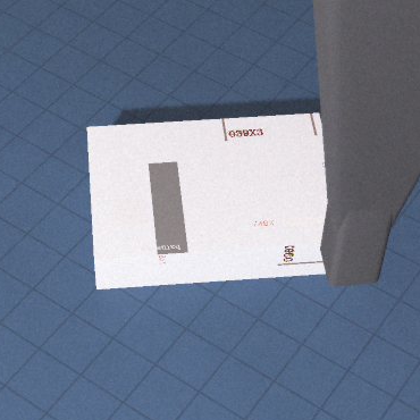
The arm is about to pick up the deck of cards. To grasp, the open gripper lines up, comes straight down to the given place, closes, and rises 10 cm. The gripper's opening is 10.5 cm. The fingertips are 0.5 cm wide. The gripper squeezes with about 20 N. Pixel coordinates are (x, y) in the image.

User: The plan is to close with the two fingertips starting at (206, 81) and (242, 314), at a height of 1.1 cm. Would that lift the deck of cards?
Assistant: Yes.
